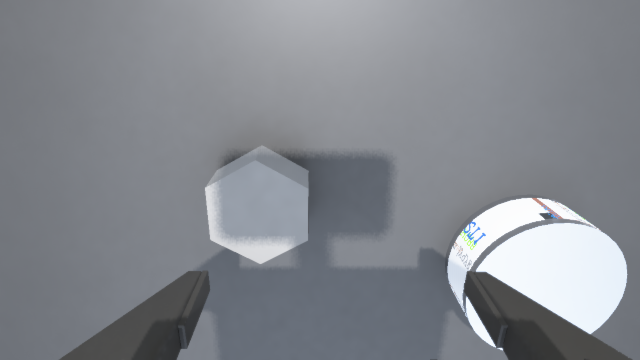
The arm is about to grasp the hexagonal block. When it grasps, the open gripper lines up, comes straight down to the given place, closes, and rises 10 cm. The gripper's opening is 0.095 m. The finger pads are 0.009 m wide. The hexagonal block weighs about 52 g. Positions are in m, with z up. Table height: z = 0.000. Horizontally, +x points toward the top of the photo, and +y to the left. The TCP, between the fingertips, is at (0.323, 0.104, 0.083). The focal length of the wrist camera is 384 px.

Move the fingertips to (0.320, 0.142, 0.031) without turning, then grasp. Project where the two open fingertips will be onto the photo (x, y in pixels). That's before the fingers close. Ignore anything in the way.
(159, 221) and (351, 222)

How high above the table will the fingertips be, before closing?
0.031 m

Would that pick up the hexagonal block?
No

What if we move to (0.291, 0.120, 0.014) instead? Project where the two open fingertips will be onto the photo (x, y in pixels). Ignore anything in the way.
(216, 252) and (384, 252)

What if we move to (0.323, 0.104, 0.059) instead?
(223, 245) and (444, 246)

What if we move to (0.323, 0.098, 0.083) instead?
(224, 279) and (479, 280)

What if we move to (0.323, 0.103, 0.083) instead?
(211, 279) and (466, 280)

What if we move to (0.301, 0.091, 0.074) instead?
(251, 311) and (480, 311)

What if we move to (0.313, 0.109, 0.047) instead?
(220, 250) and (424, 250)

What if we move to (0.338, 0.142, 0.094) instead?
(77, 264) and (369, 264)
